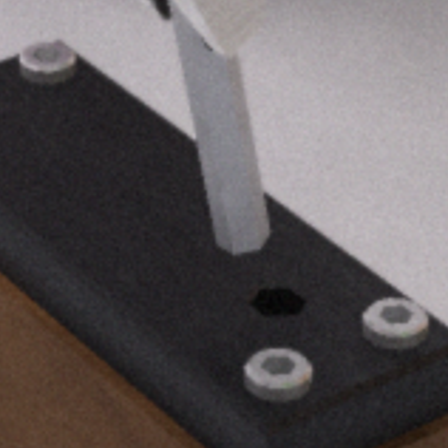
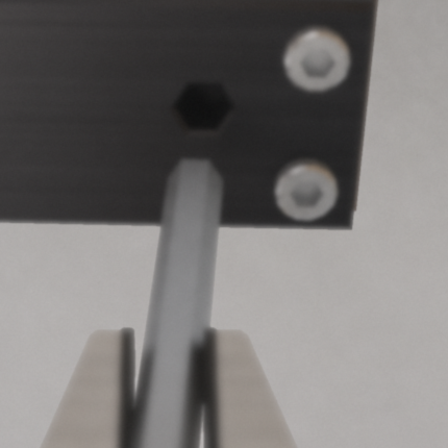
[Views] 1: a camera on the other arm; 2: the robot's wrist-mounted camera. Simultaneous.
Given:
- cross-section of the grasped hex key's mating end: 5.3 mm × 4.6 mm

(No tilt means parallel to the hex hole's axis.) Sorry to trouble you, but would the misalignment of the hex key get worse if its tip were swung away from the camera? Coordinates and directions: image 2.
No
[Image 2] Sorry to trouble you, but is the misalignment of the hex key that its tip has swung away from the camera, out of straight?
No
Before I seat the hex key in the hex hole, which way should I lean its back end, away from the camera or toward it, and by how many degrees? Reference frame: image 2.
Toward the camera, by 9 degrees.
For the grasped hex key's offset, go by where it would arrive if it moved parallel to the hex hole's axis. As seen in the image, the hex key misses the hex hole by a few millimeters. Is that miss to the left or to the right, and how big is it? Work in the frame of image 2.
To the left, 1.1 mm
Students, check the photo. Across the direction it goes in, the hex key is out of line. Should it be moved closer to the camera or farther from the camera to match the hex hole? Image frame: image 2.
Closer
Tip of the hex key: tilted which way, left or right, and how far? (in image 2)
5° to the right
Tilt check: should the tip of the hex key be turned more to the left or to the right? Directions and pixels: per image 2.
left
